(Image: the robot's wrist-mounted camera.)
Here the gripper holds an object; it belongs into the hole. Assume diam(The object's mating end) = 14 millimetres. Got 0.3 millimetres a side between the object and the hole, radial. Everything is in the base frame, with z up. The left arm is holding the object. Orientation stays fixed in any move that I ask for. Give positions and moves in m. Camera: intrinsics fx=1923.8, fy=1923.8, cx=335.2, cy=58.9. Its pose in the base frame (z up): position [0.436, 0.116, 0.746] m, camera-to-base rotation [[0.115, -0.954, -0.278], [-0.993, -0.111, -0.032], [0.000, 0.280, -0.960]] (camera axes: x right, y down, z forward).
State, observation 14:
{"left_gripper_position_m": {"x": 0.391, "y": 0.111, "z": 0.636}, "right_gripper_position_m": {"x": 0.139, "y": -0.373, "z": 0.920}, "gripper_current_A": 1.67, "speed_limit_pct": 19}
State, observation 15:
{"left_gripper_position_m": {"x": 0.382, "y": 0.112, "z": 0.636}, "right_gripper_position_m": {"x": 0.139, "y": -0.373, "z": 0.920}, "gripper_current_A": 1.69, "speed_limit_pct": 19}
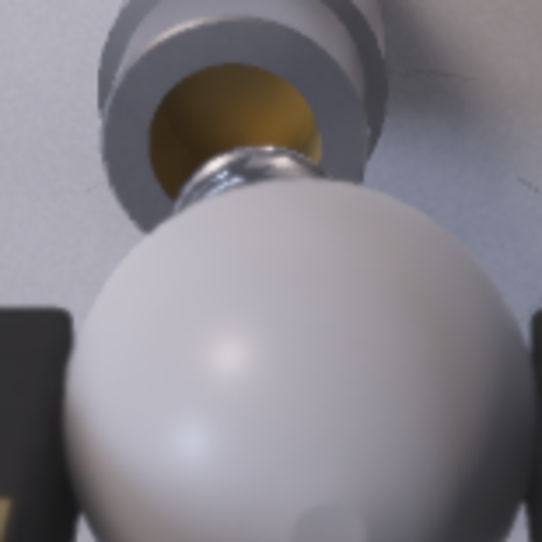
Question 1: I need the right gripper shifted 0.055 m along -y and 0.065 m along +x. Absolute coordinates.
{"x": 0.204, "y": -0.428, "z": 0.920}
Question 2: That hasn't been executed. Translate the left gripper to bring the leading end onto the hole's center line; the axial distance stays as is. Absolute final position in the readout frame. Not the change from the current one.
{"x": 0.383, "y": 0.115, "z": 0.636}
